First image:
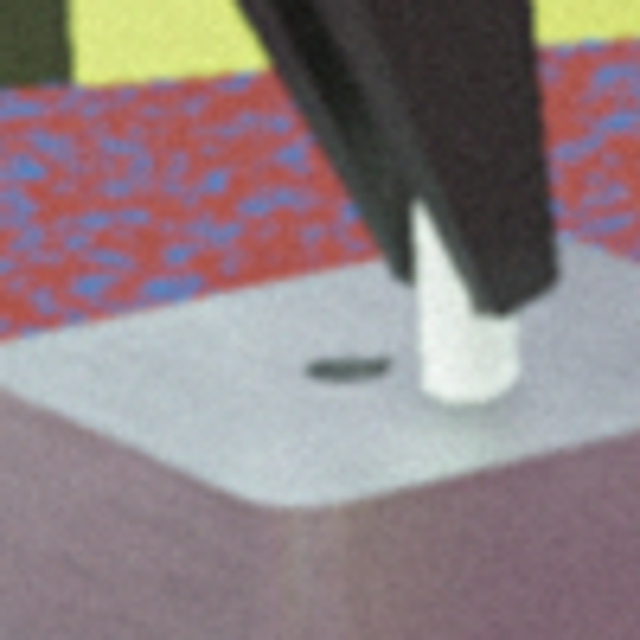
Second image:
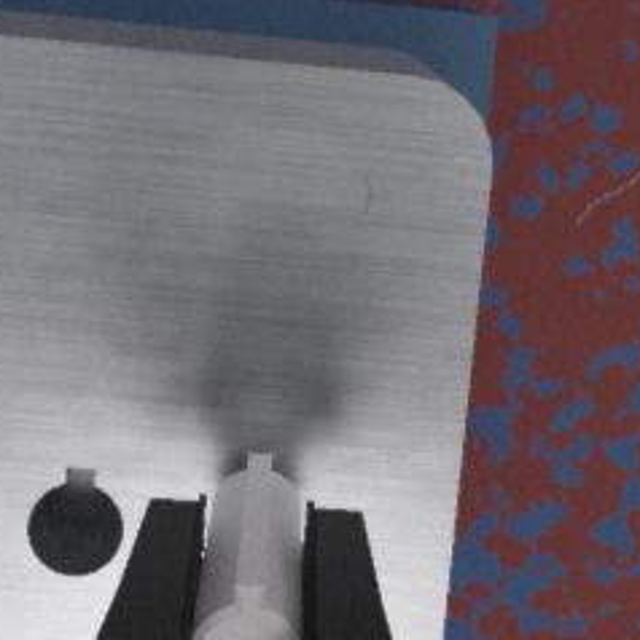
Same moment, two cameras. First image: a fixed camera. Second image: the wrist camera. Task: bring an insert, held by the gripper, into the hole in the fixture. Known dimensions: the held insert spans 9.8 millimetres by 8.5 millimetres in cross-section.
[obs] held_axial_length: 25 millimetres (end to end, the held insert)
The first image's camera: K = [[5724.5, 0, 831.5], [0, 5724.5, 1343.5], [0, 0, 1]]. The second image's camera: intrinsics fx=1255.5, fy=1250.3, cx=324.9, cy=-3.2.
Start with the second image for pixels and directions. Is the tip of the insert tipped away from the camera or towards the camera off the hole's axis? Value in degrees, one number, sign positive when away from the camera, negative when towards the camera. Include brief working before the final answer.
If it were straight, the insert would be seen about 24° from end-on
It's seen about 25° from end-on
Its rear end leans 25 - 24 = 1° away from the camera, so its tip points towards the camera
Answer: -1

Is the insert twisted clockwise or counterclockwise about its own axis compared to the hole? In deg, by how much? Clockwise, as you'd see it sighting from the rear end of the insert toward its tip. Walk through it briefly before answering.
Across its tip, its midline runs from [218, 507] to [294, 511]
Matched to the hole, that would run from [218, 506] to [294, 512]
So it's rolled about 2° counterclockwise
Answer: 2 degrees counterclockwise

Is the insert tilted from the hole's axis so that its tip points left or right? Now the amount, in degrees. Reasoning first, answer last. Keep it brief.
Tip at [256, 509]
20 mm back along its center line: [247, 625]
If it were straight, that would be at [249, 622]
The difference has a component of 0.8 px left
At about 12.87 px/mm, that's 0.8 / 12.87 = 0.1 mm
Its rear end leans asin(0.1 / 20) = 0° that way
Answer: 0 degrees

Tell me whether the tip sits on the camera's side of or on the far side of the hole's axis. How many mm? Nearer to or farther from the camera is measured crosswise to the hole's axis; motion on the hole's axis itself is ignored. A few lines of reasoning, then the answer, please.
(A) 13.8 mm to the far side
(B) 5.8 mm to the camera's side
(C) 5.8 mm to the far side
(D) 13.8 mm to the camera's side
The second image: tip at [256, 509], hole at [75, 529]
The first image: tip at [467, 390], hole at [346, 369]
Let g be the gap along the axis, d the offset away from the second image's camera, and s the offset to the right in the second image
s ≈ 16.1 mm
In the second image it looks -6.8 mm out along the axis: 0.44 g + 0.89 d - 0.13 s = -6.8
In the first image it looks -2.5 mm out along the axis: 0.96 g - 0.13 d - 0.27 s = -2.5
Solving: g = 1.1 mm, d = -5.8 mm
Answer: B

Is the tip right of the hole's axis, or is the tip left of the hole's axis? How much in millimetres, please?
16.1 mm right
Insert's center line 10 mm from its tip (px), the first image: [462, 295]
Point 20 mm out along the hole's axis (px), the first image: [336, 181]
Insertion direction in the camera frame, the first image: [0.01, 0.89, 0.45]
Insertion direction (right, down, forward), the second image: [-0.03, -0.03, 1.00]
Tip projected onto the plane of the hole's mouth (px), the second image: [256, 504]
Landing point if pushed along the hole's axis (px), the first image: [468, 400]

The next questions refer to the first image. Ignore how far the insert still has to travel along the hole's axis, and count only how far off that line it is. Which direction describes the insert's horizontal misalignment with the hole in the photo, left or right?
Right

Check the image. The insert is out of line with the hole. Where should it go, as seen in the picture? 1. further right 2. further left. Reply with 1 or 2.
2

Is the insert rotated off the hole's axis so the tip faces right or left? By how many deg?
1 degree right
